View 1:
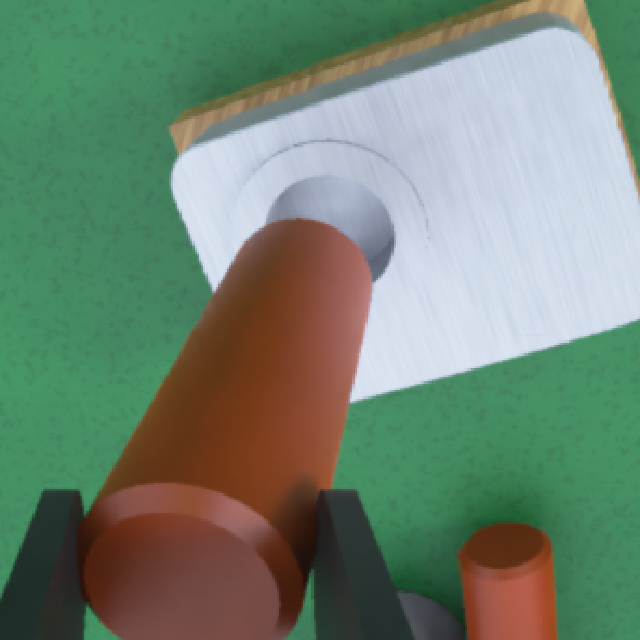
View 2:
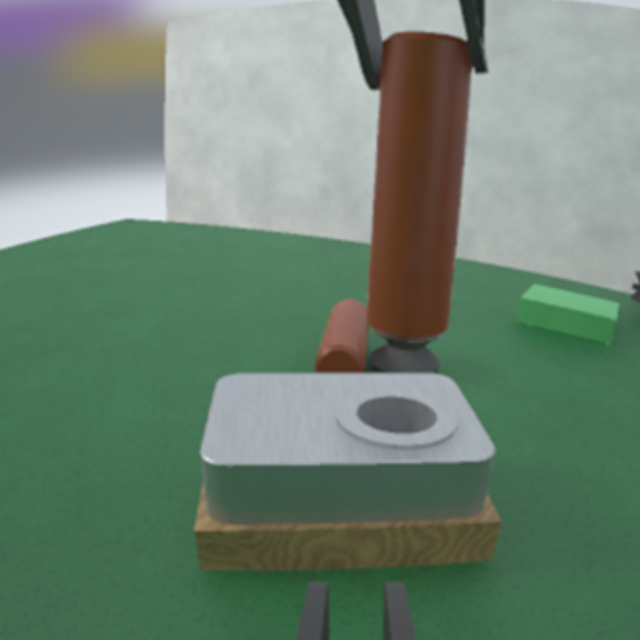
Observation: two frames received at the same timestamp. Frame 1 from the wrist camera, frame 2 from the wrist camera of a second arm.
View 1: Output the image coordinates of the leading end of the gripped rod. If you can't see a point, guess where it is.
x=302, y=281

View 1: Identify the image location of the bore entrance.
x=328, y=238

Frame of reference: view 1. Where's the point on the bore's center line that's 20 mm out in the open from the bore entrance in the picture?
x=314, y=278

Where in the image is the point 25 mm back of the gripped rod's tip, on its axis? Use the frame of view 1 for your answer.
x=276, y=349

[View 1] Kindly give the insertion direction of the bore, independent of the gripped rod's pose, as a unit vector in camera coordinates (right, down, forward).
[0.23, -0.30, 0.92]

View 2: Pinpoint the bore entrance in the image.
x=397, y=414

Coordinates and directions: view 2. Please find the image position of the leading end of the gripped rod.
x=406, y=329

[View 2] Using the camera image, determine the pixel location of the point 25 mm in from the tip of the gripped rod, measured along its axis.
x=414, y=240

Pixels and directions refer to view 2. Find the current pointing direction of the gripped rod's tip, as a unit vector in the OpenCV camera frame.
[-0.05, 0.88, 0.47]

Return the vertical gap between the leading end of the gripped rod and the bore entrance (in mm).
27.7

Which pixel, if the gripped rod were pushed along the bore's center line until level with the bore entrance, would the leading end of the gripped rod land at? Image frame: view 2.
x=398, y=418

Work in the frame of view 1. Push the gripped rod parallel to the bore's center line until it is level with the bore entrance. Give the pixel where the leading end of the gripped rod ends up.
x=323, y=225

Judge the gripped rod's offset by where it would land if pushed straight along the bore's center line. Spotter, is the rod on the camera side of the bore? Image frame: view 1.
Yes

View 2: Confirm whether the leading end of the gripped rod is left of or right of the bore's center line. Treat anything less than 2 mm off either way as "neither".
neither
